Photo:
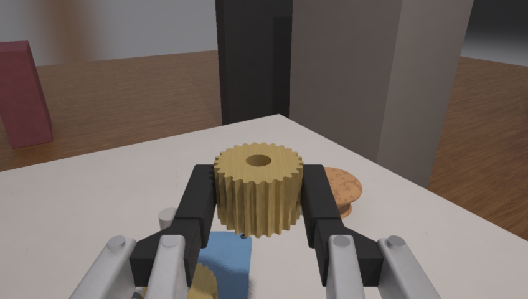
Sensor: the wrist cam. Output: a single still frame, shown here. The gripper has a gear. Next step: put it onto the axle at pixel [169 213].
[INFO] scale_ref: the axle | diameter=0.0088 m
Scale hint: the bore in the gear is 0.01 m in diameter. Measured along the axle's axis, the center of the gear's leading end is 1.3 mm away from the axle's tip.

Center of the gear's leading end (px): [258, 210]
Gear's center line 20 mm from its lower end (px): [258, 168]
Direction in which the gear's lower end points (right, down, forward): [0.00, 0.90, 0.43]
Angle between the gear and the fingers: 90 deg
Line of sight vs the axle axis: 55 deg
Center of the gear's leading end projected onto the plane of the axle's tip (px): [258, 213]
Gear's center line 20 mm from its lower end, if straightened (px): [258, 168]
